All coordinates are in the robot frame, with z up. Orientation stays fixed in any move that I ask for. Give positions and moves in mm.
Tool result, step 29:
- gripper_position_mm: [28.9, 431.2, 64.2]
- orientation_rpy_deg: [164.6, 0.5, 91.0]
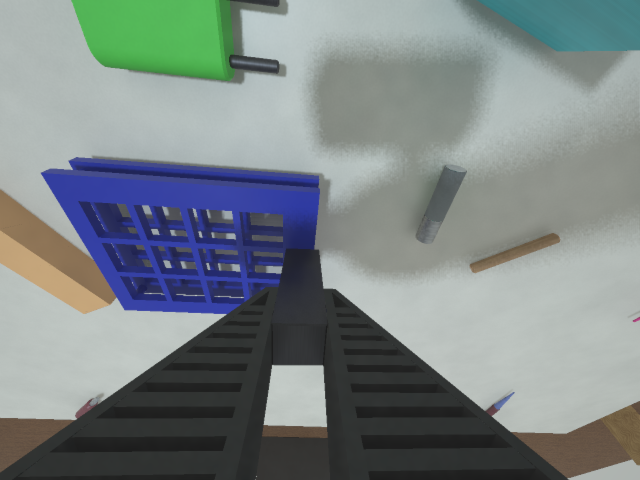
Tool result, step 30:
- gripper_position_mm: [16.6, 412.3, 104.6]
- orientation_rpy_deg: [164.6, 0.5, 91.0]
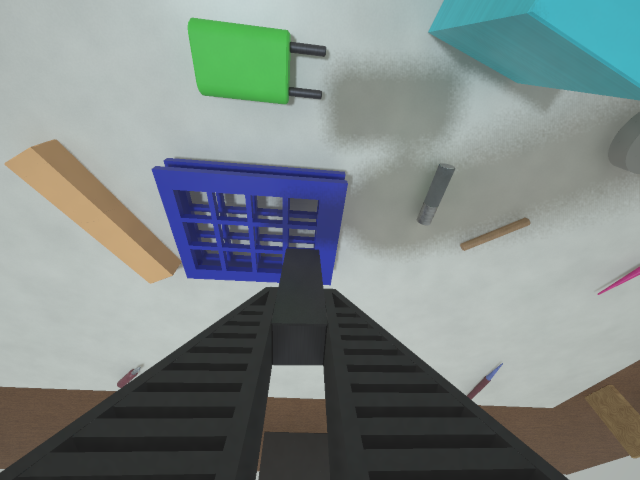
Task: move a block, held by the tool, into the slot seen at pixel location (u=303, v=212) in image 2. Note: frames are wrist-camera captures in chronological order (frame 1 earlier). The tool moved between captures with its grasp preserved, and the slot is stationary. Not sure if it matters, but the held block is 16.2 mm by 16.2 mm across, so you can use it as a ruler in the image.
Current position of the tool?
[16.6, 412.3, 104.6]
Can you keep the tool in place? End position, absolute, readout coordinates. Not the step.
[16.6, 412.3, 104.6]
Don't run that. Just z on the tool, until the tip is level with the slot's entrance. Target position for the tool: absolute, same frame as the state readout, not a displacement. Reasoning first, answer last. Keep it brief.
Now at [16.6, 412.3, 104.6]
Move by [0.0, 0.0, -45.4]
x: 16.6 + 0.0 = 16.6
y: 412.3 + 0.0 = 412.3
z: 104.6 - 45.4 = 59.2
=> [16.6, 412.3, 59.2]
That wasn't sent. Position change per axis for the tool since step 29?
[-12.3, -18.9, 40.4]
